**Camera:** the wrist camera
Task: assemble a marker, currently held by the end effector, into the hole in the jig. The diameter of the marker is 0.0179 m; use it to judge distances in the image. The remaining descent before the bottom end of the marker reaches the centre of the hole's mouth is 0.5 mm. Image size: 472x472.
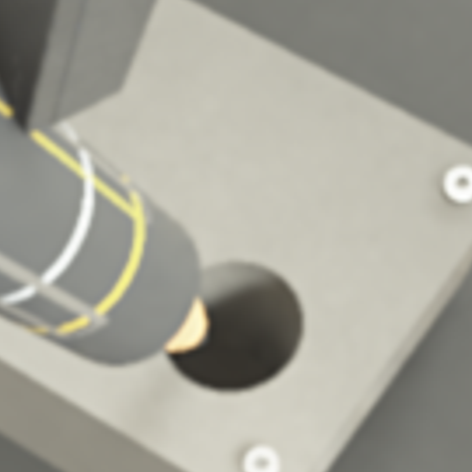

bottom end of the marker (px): (200, 337)
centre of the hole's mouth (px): (232, 326)
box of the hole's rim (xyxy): [160, 261, 304, 393]
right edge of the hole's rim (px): (303, 337)
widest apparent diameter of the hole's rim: 145 px
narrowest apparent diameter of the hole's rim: 130 px
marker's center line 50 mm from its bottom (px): (64, 248)
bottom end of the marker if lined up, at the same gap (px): (232, 325)
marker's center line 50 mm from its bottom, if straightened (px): (245, 125)
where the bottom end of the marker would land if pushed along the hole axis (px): (199, 339)

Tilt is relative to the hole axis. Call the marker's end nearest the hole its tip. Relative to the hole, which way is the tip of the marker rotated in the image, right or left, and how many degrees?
Right, 18 degrees

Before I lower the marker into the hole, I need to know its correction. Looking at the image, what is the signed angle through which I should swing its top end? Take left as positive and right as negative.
-18°

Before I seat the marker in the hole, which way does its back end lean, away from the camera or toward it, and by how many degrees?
Toward the camera, by 16 degrees.

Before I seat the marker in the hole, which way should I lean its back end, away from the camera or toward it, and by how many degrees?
Away from the camera, by 16 degrees.

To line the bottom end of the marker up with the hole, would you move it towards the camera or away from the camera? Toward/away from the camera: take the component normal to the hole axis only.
away

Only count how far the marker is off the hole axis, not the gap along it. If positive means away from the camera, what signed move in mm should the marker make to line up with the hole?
+2 mm
